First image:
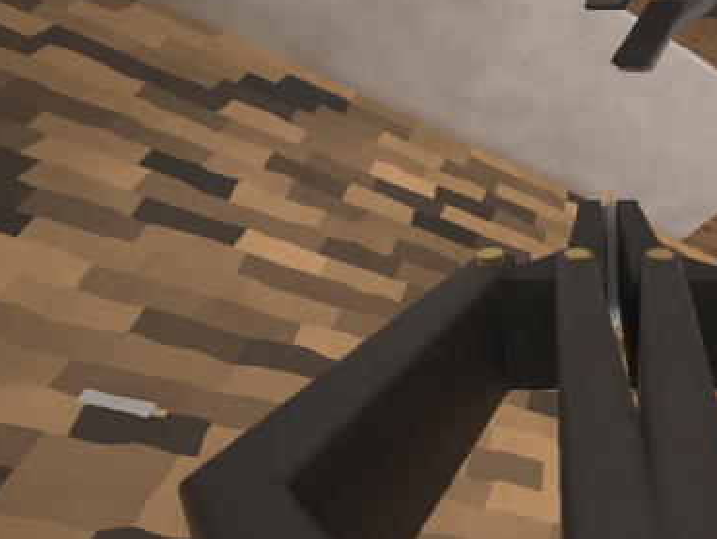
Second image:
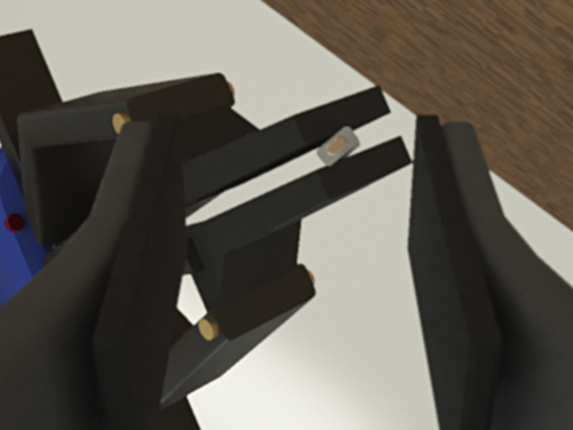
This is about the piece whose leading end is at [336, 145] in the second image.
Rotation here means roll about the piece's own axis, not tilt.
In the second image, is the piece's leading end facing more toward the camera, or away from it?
Toward
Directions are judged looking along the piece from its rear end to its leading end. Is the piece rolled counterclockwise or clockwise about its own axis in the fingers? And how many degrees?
17° clockwise
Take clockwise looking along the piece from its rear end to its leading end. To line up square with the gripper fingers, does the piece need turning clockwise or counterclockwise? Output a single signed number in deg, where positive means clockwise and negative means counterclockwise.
-17
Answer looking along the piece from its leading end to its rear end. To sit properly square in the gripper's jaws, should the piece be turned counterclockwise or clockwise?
Clockwise
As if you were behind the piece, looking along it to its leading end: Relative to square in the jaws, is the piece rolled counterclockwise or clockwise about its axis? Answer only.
Clockwise
